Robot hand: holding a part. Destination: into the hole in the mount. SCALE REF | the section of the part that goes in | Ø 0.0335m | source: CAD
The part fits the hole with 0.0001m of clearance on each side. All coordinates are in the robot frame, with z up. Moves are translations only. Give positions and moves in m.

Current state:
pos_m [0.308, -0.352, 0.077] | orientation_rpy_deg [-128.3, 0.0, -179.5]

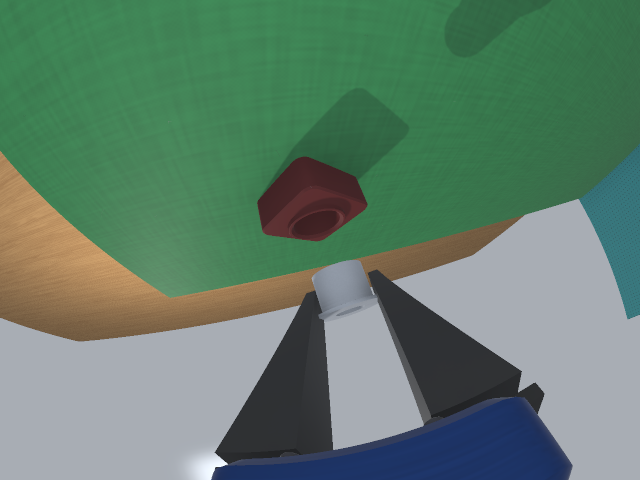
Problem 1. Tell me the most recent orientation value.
[-128.3, 0.0, -179.5]
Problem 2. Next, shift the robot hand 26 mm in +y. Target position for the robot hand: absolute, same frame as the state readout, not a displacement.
[0.308, -0.326, 0.077]
